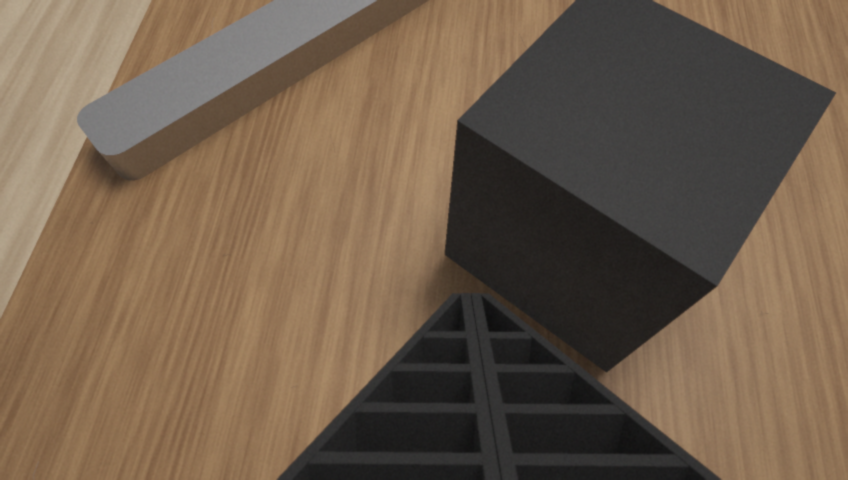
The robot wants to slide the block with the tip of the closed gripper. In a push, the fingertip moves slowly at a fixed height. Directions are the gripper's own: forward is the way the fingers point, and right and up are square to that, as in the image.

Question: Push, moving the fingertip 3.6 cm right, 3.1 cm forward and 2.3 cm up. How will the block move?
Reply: It slides along with almost no turn.

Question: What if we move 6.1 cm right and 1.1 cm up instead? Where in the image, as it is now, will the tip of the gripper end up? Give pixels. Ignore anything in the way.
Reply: [777, 280]

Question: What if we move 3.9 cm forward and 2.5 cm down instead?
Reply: [455, 316]

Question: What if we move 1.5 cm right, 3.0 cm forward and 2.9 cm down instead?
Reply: [511, 346]

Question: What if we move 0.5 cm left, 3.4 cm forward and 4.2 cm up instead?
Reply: [442, 84]

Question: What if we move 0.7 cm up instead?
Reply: [470, 294]

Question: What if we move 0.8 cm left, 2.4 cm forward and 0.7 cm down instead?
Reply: [428, 291]

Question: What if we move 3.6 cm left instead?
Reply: [294, 320]

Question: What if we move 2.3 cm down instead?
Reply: [465, 406]
